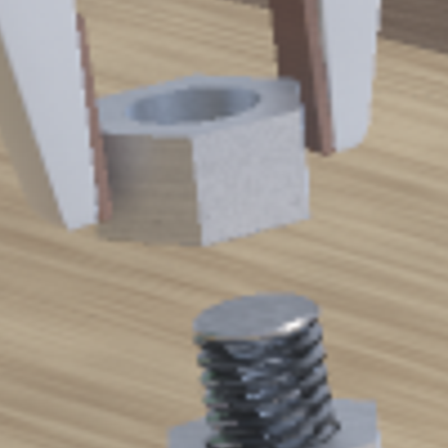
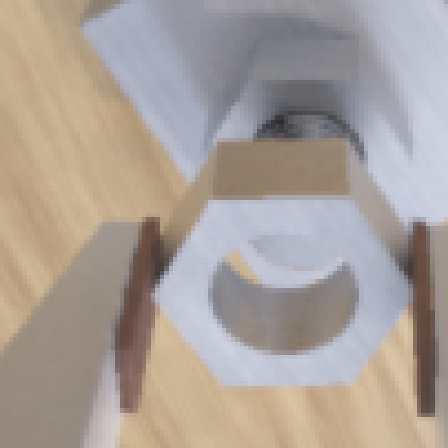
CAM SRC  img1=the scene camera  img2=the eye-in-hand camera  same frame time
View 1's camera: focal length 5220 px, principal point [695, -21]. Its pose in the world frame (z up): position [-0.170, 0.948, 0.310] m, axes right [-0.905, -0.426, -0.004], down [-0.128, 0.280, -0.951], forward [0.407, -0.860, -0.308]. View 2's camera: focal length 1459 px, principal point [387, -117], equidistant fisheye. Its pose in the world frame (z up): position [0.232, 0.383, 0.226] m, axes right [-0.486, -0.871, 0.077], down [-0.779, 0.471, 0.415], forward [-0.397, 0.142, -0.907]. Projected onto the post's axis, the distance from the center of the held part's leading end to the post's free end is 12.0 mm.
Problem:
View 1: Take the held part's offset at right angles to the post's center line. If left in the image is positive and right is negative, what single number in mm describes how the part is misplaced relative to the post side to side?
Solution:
+4 mm
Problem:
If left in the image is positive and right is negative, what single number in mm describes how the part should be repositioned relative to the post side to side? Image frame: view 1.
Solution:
-4 mm
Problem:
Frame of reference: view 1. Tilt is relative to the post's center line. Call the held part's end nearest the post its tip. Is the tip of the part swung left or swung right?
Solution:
It's swung left.
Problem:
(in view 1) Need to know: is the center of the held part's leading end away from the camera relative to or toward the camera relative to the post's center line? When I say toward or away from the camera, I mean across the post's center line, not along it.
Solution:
Away
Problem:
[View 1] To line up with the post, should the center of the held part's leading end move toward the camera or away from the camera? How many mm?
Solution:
Toward, 5 mm
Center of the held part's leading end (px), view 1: [204, 213]
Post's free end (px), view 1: [255, 313]
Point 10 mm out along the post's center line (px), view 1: [244, 234]
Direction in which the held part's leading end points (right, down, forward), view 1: [0.08, 0.97, 0.24]
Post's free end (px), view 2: [302, 222]
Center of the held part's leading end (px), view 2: [284, 231]
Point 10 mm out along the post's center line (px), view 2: [300, 265]
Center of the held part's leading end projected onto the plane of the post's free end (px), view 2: [288, 181]
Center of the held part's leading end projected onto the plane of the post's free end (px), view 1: [218, 306]
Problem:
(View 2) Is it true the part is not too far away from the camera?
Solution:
Yes
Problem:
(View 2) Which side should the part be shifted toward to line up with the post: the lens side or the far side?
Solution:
the far side
